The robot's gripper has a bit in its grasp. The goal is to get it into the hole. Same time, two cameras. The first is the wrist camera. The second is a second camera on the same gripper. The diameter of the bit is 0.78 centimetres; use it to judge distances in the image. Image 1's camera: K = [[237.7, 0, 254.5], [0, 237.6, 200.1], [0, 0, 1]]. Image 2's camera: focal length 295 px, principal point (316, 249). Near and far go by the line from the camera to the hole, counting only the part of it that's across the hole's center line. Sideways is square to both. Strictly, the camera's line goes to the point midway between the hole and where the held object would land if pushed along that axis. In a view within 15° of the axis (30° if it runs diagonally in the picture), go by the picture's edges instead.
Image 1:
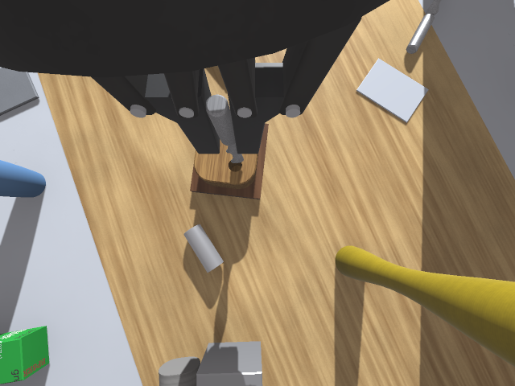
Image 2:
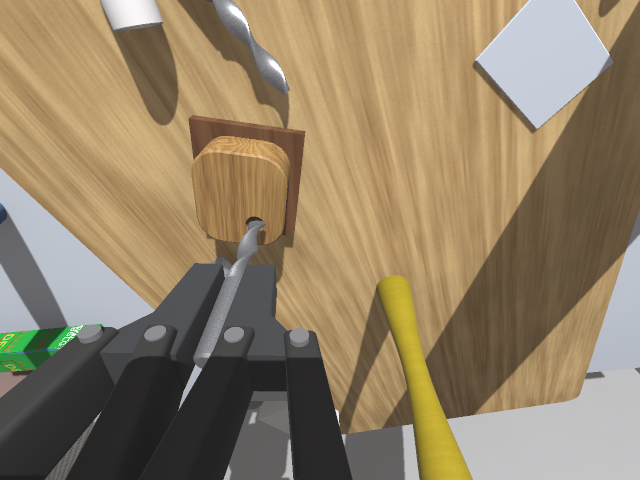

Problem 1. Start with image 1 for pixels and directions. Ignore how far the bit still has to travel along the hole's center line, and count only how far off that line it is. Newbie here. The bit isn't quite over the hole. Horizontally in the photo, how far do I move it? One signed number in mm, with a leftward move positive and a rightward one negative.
+2.1 mm

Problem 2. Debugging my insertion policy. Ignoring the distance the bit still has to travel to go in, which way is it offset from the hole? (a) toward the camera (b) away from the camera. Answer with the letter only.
b

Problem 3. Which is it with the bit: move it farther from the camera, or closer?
Move it closer to the camera, 1.7 mm.

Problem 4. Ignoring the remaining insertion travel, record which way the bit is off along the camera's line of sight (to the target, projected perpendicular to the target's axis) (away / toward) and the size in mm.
Away, 1.7 mm

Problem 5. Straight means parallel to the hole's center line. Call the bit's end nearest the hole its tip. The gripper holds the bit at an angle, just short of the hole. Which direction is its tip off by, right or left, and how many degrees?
Right, 2 degrees

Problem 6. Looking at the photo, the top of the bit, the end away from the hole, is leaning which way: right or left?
left
